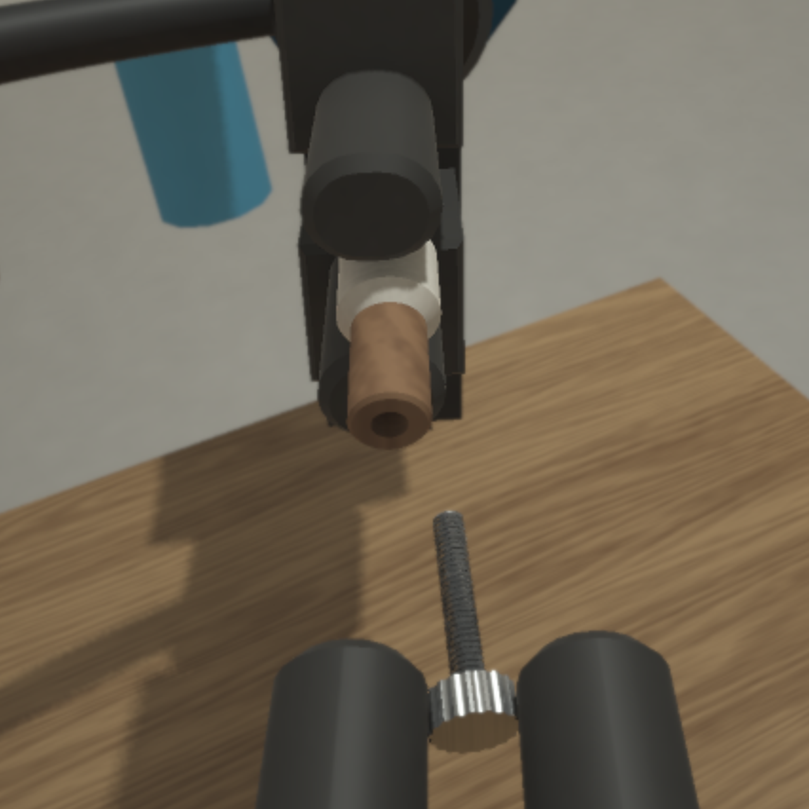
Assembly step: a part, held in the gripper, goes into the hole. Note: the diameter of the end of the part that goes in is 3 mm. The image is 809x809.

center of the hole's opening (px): [389, 424]
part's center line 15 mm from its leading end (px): [469, 690]
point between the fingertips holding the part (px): [471, 673]
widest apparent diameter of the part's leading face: 32 px
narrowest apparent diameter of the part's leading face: 18 px
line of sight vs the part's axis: 58 degrees
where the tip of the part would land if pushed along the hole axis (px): [446, 495]
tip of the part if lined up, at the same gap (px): [389, 448]
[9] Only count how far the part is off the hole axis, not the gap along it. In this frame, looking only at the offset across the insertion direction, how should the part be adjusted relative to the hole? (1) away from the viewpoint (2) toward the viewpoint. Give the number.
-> 2
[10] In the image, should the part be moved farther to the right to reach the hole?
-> No
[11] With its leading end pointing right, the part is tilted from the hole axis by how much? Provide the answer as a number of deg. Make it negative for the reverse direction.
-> -3
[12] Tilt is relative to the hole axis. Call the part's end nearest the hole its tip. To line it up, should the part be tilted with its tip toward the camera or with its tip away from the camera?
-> Tilt it 2° with its tip away from the camera.
